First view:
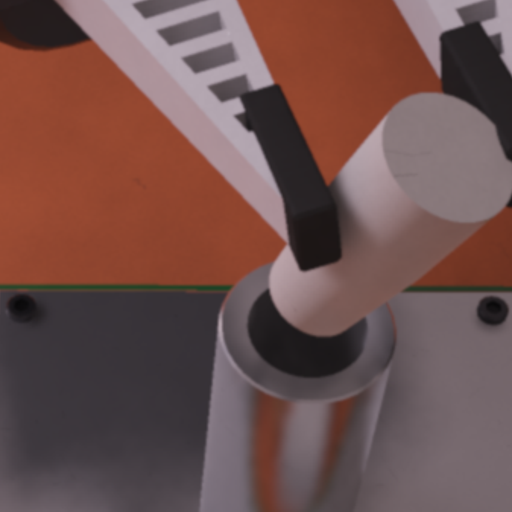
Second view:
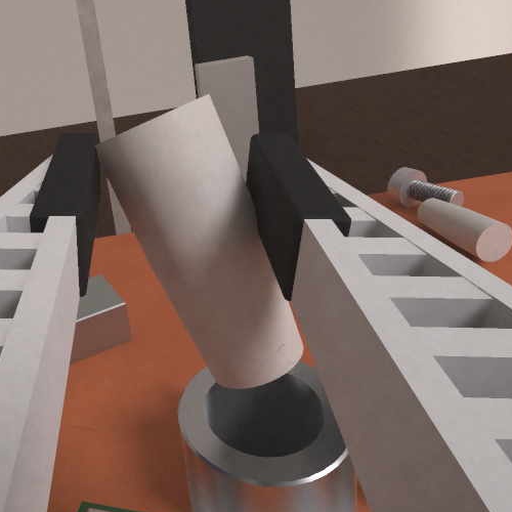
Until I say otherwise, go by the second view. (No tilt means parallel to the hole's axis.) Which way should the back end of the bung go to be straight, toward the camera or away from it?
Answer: Toward the camera, by 10°.

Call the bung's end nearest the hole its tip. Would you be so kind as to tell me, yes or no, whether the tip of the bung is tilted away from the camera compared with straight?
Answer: No

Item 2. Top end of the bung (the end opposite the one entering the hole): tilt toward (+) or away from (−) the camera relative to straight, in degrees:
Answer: -10°

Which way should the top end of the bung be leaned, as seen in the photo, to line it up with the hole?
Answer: Right
